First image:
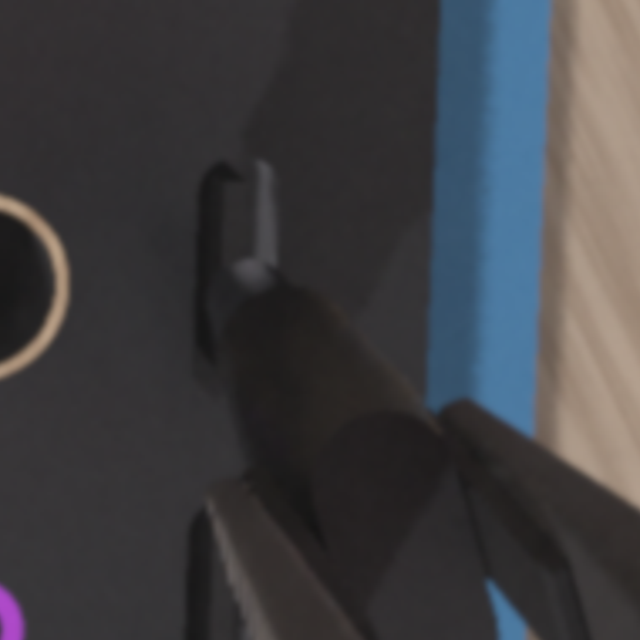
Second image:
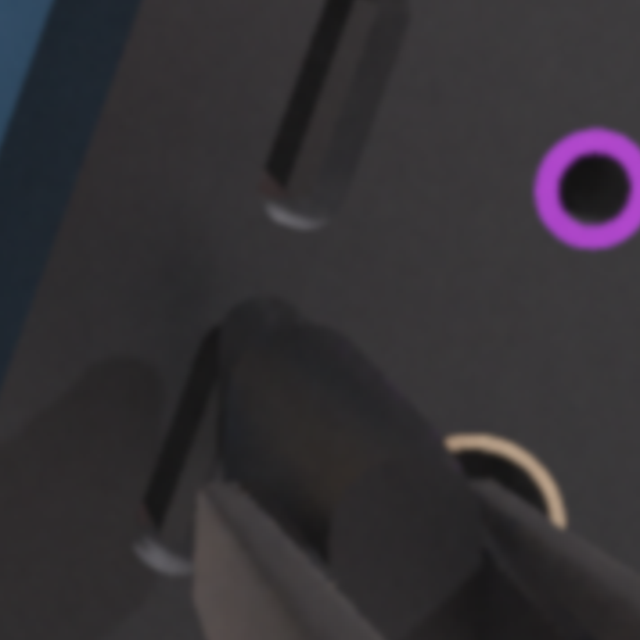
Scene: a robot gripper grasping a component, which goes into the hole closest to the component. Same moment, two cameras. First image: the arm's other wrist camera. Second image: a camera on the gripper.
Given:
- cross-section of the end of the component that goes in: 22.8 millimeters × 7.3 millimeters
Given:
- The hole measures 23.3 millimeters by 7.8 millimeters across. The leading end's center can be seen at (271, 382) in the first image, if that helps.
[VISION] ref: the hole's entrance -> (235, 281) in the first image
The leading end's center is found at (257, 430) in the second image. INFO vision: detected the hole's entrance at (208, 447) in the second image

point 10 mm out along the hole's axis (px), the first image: (271, 321)
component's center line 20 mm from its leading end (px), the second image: (340, 540)
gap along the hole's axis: 9.6 mm
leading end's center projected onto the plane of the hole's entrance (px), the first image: (236, 340)
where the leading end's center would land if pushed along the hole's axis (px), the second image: (227, 386)
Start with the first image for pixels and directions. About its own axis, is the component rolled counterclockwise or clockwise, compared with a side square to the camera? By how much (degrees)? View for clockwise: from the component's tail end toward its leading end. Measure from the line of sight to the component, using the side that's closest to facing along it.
20 deg clockwise
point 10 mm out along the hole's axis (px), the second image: (238, 495)
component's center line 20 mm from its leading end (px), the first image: (348, 485)
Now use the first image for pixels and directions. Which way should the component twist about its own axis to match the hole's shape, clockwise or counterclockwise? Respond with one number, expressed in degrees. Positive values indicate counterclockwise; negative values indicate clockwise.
-18
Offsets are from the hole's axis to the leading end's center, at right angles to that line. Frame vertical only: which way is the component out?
Toward the bottom
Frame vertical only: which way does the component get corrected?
Toward the top
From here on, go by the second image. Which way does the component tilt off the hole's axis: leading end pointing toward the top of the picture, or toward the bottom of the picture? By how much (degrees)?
1 deg up
